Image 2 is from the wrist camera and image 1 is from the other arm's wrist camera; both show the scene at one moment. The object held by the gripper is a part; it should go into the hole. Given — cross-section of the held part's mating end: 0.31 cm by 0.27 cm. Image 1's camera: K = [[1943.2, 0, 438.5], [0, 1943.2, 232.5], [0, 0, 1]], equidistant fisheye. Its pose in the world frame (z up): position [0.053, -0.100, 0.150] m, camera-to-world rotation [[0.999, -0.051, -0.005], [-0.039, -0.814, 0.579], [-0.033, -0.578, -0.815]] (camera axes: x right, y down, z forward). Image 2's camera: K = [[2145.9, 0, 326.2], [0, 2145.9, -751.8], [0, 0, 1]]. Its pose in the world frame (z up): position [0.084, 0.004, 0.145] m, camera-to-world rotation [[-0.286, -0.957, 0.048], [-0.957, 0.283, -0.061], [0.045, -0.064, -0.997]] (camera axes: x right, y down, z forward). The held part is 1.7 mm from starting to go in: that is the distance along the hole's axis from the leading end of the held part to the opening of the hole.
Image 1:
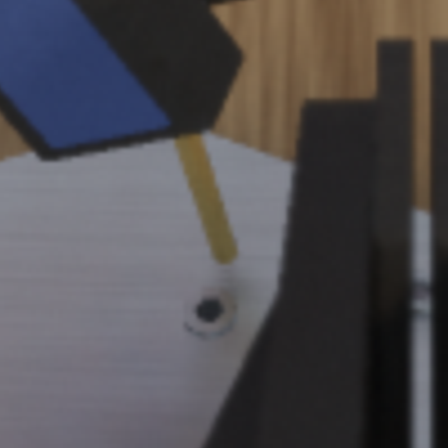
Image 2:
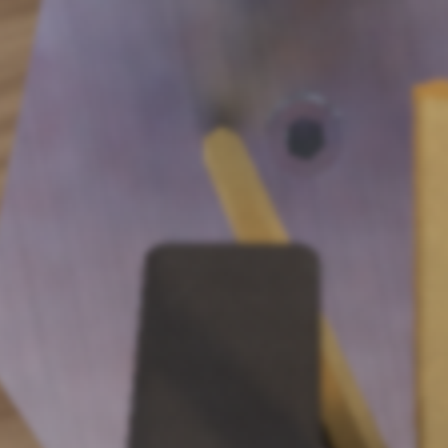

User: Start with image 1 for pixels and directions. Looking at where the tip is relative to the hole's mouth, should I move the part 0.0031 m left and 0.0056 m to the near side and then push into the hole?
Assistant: No. Tilt the part's tail end 3 degrees right and 8 degrees to the far side, pivoting on its tip. Twist it 11 degrees counterclockwise, as seen from its tail end. Then make that move, and push it straight in.
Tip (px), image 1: (225, 253)
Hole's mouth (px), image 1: (209, 309)
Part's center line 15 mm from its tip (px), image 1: (204, 188)
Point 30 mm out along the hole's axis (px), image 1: (169, 137)
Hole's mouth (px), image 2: (304, 138)
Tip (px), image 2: (221, 147)
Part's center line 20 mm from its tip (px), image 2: (264, 245)
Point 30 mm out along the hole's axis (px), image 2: (321, 305)
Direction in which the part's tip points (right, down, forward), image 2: [-0.19, 0.09, 0.98]
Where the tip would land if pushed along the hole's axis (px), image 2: (221, 139)
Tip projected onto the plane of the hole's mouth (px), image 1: (227, 262)
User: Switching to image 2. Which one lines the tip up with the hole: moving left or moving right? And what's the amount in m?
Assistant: Right, 0.0064 m
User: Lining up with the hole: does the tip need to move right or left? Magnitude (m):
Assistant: Right, 0.0064 m
